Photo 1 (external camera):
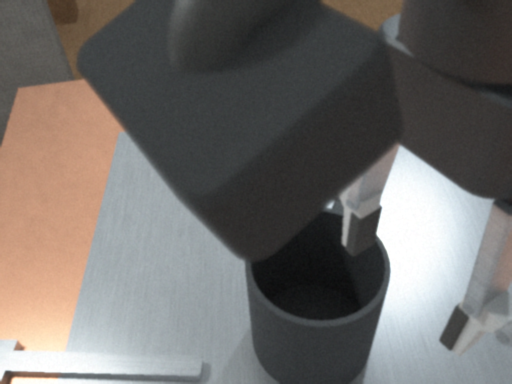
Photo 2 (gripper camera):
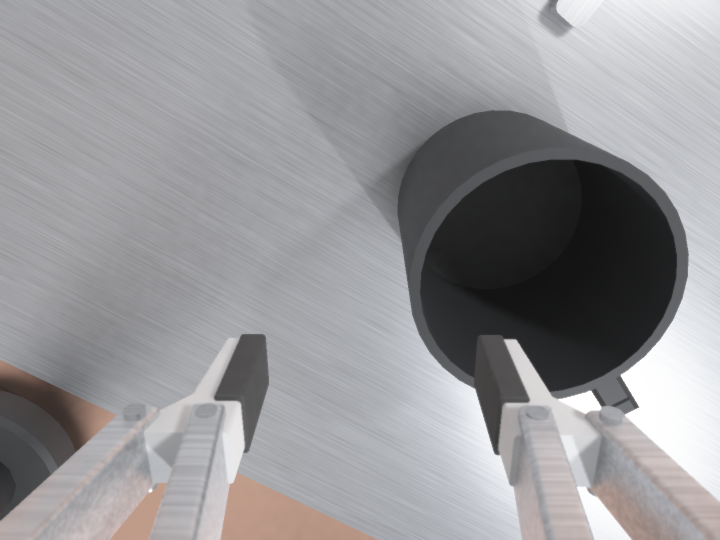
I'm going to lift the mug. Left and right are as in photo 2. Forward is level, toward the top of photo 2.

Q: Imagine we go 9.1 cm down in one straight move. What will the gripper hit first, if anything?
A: Nothing
